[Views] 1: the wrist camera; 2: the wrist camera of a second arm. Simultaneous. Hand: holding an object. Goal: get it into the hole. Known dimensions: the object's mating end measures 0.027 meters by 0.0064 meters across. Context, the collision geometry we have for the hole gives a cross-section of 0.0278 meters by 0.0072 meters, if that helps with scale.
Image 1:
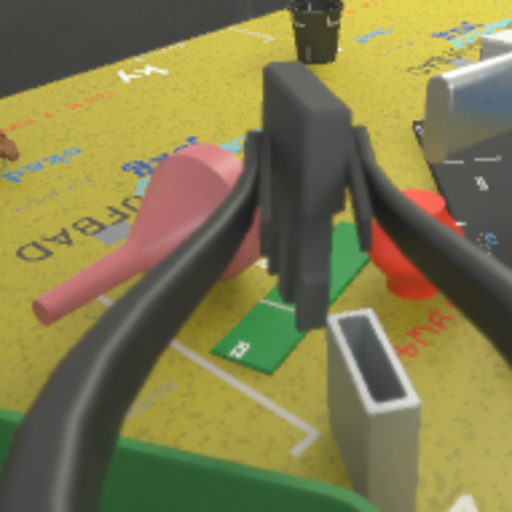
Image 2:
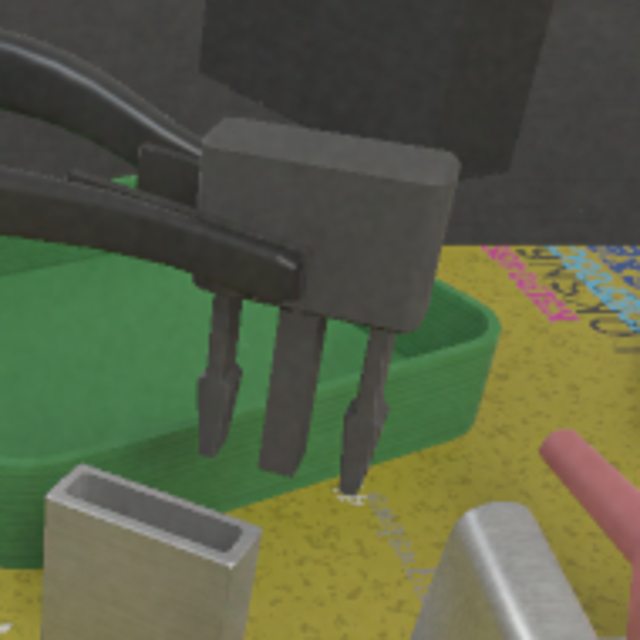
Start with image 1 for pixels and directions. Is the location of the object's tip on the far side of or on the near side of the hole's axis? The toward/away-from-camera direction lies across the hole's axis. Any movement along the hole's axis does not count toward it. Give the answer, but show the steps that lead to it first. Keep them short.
Image 1: leading end at [294, 297], hole at [369, 355]
Image 2: leading end at [281, 463], hole at [152, 510]
Let g be the gap along the axis, d the offset away from image 1's camera, and s the offset to the right in image 1
s ≈ -15.9 mm
In image 1 it looks 11.7 mm out along the axis: 0.77 g + 0.64 d + 0.04 s = 11.7
In image 2 it looks 8.9 mm out along the axis: 0.81 g - 0.36 d - 0.46 s = 8.9
Solving: g = 6.9 mm, d = 11.0 mm
Answer: Far side

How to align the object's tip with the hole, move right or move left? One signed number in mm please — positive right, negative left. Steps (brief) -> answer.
Leading end at [294, 297], hole at [369, 355]
Gap along the axis ≈ 7.0 mm
Pushed straight in, it lands at [295, 323]
Its miss has a component of 73.5 px left
Scale that way ≈ 4.63 px/mm
Offset = 73.5 / 4.63 = 15.9 mm
Answer: 15.9

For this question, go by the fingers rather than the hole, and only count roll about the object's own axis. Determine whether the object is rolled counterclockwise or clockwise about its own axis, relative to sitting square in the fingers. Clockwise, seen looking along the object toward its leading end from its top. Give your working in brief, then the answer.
Across its leading end, its midline runs from [280, 299] to [308, 295]
Square in the fingers, that would run from [280, 297] to [309, 297]
So it's rolled about 16° counterclockwise
Answer: Counterclockwise

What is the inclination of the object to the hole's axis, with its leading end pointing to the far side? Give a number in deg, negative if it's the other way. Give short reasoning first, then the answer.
If it were straight, the object would be seen about 55° from end-on
It's seen about 56° from end-on
Its top leans 56 - 55 = 1° to the far side, so its leading end points to the near side
Answer: -1

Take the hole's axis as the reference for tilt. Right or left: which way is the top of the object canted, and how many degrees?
Right, 4 degrees

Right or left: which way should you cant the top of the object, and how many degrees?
Left, 4 degrees

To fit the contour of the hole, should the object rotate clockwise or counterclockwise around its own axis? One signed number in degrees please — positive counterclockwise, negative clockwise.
-5
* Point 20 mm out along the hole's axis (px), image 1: [370, 275]
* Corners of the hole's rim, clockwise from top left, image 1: [335, 318], [366, 313], [409, 397], [373, 404]
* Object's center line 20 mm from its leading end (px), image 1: [298, 217]
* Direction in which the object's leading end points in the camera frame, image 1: [-0.04, 0.91, 0.41]
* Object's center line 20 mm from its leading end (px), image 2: [298, 349]
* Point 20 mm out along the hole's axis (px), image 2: [163, 395]
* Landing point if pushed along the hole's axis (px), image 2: [274, 501]

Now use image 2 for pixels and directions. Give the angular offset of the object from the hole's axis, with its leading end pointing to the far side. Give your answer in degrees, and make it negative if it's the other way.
4
